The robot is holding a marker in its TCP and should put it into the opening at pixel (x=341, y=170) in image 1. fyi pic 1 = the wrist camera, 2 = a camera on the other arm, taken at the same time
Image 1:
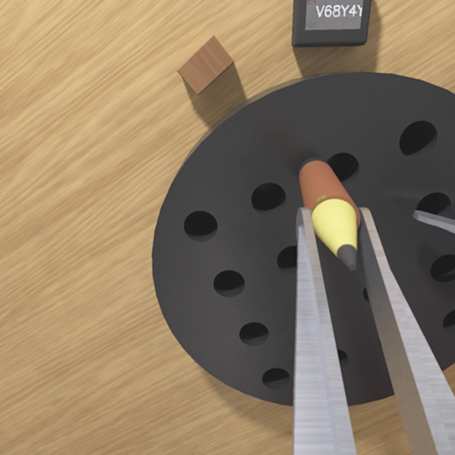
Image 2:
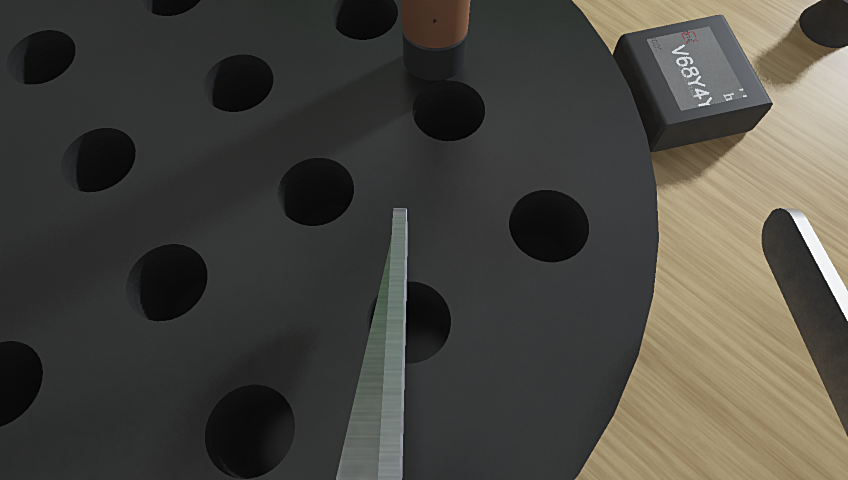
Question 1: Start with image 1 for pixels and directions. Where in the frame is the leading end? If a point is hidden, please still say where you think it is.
(314, 173)
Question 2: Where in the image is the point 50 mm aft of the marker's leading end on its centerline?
(322, 193)
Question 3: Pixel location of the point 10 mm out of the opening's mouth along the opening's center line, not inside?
(346, 175)
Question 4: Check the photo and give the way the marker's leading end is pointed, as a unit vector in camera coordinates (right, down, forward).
[0.14, -0.33, 0.93]
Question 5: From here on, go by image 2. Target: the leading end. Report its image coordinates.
(434, 61)
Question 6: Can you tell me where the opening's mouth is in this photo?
(448, 110)
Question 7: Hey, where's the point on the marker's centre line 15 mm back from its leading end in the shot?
(435, 19)
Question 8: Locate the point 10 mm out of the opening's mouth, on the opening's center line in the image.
(449, 89)
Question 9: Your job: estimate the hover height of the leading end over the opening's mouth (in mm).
2.6 mm
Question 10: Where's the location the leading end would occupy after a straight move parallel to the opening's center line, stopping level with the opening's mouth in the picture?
(434, 67)
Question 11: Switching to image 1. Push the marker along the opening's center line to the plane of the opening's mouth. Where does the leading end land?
(313, 171)
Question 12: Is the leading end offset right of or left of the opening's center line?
left
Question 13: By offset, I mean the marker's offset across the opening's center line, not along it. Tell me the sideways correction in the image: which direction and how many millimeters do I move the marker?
Right, 16.4 mm
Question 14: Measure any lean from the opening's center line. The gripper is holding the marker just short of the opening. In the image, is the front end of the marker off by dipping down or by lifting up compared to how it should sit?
down
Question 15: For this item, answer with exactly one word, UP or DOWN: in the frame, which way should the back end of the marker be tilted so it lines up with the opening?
DOWN
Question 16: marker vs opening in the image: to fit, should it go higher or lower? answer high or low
high
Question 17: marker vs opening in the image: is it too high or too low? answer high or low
low
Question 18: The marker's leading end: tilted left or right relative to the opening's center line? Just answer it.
right
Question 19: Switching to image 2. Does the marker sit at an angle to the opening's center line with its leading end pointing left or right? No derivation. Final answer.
left
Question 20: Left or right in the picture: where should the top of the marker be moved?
Left
